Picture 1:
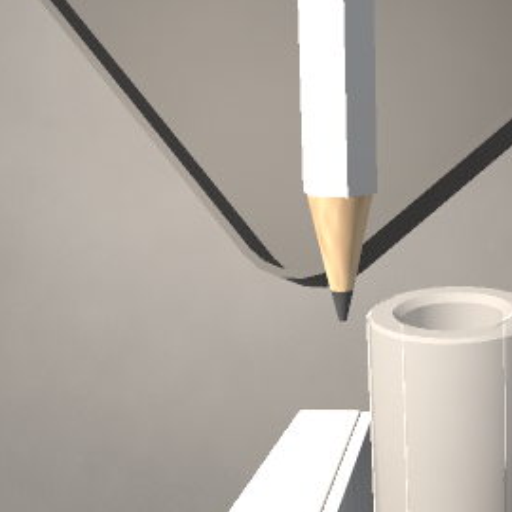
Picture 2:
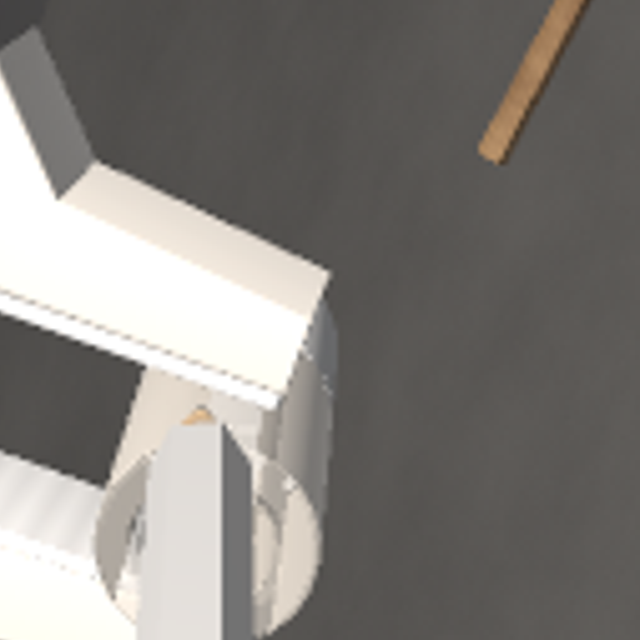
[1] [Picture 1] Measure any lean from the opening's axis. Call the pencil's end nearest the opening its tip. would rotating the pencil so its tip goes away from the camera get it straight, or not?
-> yes
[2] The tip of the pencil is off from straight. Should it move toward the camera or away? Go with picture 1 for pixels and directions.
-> away
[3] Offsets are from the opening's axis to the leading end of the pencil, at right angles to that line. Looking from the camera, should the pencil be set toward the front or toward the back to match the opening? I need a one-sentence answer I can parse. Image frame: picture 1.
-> It should be set toward the back.
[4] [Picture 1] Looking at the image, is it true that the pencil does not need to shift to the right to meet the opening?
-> No
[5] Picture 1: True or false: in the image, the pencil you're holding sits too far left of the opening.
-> True
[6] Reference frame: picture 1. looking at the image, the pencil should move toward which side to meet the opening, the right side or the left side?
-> the right side
